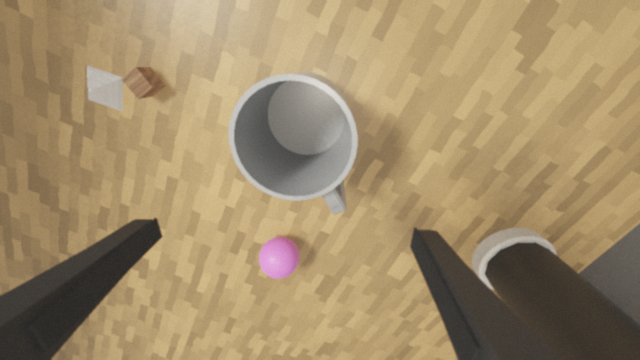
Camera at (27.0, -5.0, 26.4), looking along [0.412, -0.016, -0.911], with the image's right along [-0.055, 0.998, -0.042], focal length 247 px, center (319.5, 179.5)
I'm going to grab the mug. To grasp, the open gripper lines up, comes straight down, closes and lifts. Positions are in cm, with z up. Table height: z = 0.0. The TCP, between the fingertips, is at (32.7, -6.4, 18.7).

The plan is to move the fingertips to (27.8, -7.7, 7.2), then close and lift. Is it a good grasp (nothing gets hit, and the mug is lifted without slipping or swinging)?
No

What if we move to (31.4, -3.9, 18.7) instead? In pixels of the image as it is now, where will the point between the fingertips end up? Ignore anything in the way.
(352, 205)

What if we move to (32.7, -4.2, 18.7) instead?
(340, 236)

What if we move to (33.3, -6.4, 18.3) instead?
(285, 237)

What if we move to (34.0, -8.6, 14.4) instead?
(257, 200)

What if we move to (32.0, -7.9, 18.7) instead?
(243, 213)

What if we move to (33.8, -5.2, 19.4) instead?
(312, 269)

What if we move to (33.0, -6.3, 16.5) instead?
(293, 208)

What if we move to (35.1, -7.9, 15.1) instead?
(268, 225)
